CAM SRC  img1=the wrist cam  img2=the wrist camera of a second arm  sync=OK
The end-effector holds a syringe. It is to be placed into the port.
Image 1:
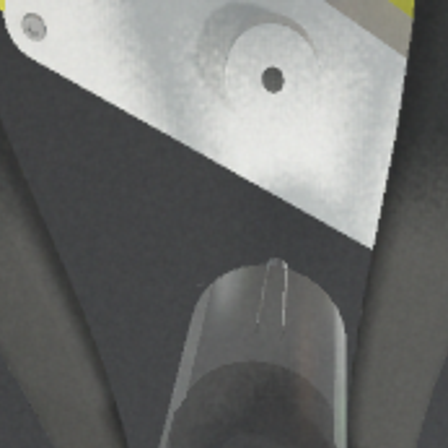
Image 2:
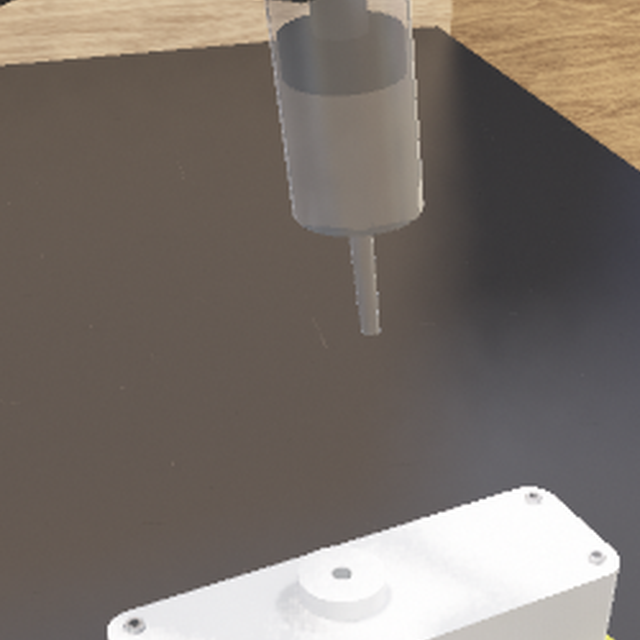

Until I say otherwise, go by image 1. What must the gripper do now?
Tilt the syringe's back end 4 degrees right and 5 degrees away from the camera, pivoting on its leading end. Move the syringe 5.7 mm towards the camera. Then guide it straight in.
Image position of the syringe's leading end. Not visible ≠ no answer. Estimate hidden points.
[277, 268]
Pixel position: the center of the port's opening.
[272, 80]
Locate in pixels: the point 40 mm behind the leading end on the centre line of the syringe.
[259, 416]
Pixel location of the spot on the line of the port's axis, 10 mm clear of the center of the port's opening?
[273, 101]
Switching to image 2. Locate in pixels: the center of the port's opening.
[342, 573]
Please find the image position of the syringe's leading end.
[370, 331]
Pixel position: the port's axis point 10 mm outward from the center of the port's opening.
[342, 534]
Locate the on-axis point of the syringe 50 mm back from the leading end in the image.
[340, 27]
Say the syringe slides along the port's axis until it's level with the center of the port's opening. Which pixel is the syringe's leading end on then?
[365, 582]
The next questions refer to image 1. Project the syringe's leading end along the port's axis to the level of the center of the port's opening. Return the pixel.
[274, 113]
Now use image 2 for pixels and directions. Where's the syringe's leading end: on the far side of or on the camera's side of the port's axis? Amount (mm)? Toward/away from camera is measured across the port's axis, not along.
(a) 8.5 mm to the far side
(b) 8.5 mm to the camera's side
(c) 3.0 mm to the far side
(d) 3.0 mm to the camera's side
d
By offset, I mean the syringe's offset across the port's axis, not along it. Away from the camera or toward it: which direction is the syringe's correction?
Away from the camera.
